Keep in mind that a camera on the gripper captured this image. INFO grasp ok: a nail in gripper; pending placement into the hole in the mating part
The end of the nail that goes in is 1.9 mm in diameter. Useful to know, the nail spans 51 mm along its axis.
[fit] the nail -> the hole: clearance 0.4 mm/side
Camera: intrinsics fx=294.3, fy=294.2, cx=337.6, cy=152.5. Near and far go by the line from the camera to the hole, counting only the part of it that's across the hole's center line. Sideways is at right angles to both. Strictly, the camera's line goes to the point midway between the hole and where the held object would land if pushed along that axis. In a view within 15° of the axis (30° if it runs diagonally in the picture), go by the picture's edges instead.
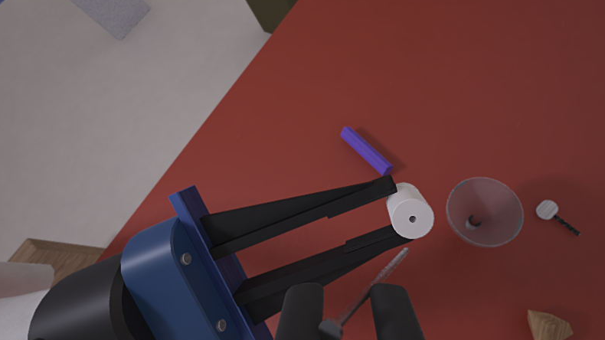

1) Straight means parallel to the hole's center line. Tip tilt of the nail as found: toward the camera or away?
As found, the tip is tilted 17° away from the camera.
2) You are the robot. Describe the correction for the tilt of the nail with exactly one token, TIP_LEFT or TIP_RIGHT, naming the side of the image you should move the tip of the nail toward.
TIP_LEFT
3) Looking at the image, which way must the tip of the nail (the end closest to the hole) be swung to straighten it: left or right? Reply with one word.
left
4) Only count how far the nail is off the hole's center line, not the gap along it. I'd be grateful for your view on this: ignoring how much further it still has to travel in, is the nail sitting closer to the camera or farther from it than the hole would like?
farther
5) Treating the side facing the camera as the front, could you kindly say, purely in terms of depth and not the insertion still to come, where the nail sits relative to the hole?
Behind it
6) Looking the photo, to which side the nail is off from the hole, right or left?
Left
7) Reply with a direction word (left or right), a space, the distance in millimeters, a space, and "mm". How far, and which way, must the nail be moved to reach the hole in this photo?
right 5 mm
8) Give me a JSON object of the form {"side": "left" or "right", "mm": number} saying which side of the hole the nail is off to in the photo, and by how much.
{"side": "left", "mm": 5}
